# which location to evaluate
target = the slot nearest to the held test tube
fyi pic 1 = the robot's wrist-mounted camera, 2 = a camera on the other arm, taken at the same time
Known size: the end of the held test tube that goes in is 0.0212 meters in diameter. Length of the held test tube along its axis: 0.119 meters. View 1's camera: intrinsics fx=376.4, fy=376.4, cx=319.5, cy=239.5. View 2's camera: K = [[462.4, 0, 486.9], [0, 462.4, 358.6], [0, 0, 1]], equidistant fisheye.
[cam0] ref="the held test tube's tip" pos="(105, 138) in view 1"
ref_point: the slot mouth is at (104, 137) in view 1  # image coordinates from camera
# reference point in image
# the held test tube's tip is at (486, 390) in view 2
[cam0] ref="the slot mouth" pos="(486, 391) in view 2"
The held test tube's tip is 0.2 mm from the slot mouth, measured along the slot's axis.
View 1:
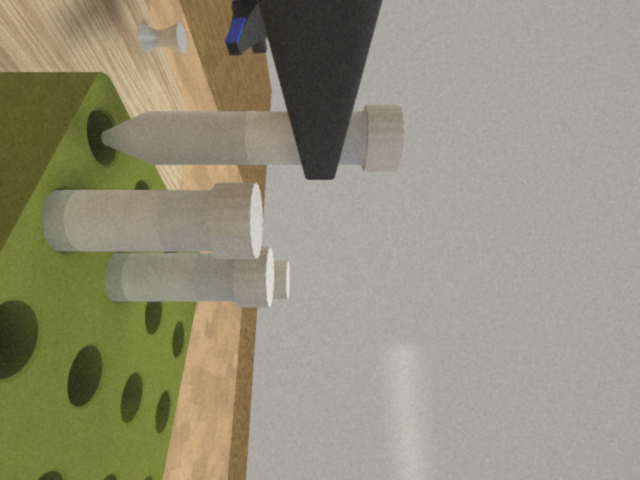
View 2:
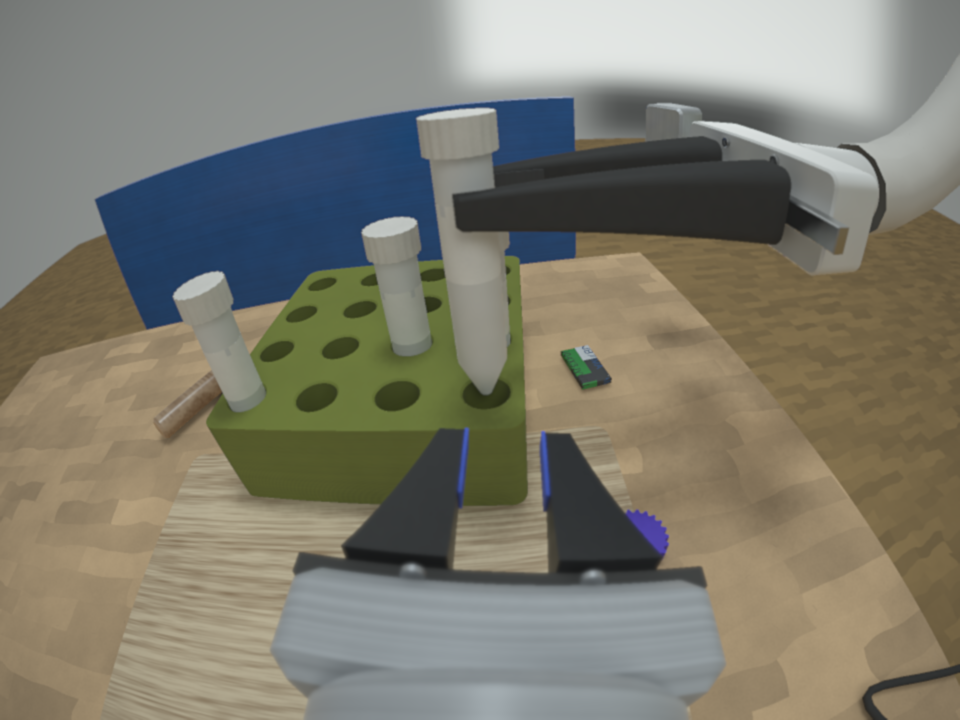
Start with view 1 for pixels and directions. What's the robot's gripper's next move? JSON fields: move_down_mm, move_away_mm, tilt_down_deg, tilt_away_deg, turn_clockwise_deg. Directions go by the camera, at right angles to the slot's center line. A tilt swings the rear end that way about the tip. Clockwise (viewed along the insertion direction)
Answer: {"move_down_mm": -0.1, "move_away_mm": 0.1, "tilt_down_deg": 0, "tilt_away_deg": 0, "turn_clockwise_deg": 0}
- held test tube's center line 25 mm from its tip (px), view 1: (166, 138)
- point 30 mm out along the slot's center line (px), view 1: (178, 138)
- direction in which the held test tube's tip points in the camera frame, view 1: [-1.00, 0.00, 0.00]
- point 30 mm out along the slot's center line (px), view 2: (480, 336)
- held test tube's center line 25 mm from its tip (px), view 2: (481, 345)
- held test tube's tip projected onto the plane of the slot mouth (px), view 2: (486, 391)
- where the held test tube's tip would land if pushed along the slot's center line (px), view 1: (104, 138)
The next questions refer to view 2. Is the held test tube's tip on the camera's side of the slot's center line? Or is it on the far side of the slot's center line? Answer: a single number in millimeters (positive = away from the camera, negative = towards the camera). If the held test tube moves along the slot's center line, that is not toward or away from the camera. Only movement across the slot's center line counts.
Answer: 0.2
